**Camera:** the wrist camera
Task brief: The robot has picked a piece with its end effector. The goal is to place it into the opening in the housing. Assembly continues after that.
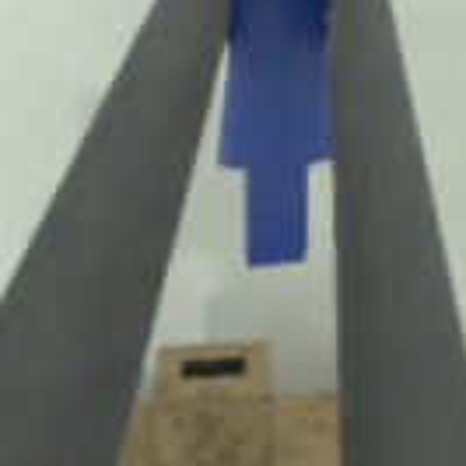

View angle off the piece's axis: 60 degrees

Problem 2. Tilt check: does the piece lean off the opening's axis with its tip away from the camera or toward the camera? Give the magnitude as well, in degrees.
0 degrees

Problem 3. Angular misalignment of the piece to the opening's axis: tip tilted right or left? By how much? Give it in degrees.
0 degrees
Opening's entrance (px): [213, 368]
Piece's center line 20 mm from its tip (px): [277, 98]
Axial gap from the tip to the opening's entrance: 13 mm
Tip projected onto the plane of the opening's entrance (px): [273, 357]

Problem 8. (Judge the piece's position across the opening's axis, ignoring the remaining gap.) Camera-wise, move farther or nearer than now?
Nearer

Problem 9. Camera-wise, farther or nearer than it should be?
Farther

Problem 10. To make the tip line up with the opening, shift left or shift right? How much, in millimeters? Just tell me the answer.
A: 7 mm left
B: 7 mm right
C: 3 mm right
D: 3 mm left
A

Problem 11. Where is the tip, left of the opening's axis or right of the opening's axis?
Right

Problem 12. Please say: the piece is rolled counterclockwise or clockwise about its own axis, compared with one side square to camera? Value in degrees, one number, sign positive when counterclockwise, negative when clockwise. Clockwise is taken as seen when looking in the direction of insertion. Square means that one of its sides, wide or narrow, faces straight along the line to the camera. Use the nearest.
10
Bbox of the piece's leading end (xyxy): [242, 248, 307, 269]

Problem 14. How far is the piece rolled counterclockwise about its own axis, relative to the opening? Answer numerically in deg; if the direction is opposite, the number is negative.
7
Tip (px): [274, 258]
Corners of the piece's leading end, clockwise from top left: [242, 254], [301, 248], [307, 262], [246, 269]
